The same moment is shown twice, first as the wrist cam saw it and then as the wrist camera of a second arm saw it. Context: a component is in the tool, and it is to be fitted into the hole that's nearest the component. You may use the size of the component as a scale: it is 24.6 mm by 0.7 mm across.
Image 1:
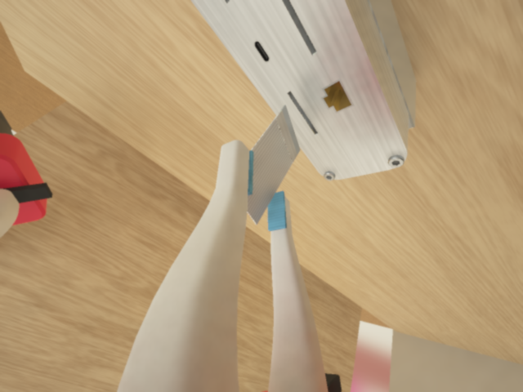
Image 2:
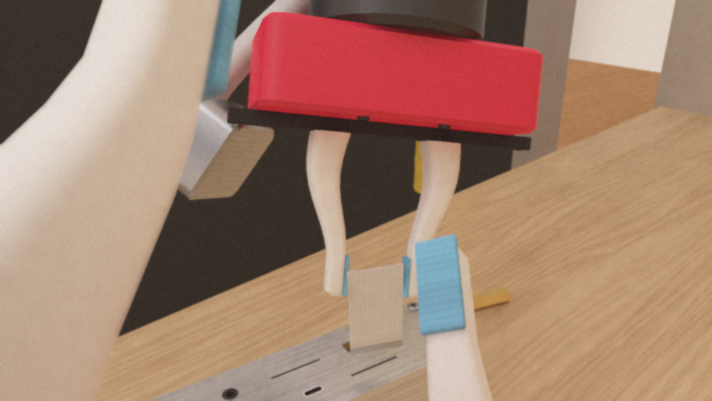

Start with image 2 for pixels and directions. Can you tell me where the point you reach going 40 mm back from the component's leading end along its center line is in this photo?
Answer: [375, 281]
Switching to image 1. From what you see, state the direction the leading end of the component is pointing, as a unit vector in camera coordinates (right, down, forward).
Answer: [0.46, -0.75, 0.47]
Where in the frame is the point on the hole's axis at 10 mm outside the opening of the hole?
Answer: [297, 126]
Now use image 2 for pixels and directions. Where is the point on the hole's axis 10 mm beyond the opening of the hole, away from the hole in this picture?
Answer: [374, 348]
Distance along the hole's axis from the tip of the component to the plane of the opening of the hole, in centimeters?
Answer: 1.09 cm
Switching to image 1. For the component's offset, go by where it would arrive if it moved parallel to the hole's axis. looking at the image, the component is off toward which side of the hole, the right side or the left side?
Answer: the left side
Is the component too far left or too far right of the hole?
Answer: left
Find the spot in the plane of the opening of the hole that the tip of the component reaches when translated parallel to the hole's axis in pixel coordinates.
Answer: [299, 115]
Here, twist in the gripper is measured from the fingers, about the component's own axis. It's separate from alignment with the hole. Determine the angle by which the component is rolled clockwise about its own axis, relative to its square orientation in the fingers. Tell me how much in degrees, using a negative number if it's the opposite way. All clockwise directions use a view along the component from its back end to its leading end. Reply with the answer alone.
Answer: -1
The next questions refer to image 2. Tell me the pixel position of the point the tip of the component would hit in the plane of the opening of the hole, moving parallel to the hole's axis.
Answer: [376, 368]
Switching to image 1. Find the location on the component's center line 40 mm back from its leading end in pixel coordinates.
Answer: [252, 191]
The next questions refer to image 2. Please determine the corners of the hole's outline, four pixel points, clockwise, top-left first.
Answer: [350, 374], [395, 355], [397, 356], [352, 376]
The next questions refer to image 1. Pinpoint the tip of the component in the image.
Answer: [293, 129]
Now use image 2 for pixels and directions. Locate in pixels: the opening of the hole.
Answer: [374, 365]
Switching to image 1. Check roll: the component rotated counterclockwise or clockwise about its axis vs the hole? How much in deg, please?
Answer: clockwise, 18°
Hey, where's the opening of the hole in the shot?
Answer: [303, 114]
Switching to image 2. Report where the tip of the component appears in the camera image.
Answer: [376, 349]
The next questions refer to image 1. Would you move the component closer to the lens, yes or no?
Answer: Yes
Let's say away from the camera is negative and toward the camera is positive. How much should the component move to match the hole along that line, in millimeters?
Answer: +1.7 mm
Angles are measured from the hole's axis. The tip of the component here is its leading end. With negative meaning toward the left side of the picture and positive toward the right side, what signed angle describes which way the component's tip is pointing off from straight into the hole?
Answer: +5°
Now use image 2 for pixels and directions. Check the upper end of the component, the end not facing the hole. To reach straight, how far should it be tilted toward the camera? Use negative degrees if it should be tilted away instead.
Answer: -5°
